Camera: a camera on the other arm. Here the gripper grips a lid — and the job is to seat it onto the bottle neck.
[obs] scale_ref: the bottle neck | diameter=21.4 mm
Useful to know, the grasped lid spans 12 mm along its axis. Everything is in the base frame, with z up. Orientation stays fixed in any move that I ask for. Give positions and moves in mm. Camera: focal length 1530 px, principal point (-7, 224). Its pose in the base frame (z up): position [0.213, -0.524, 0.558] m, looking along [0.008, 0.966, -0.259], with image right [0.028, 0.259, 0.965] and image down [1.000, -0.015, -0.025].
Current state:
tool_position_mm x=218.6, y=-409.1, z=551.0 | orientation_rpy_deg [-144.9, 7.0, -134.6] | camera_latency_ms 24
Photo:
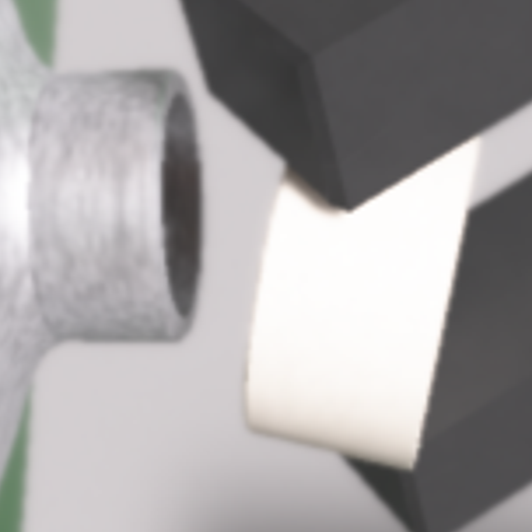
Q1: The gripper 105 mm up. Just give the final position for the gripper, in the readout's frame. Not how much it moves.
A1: x=218.6, y=-409.1, z=656.0
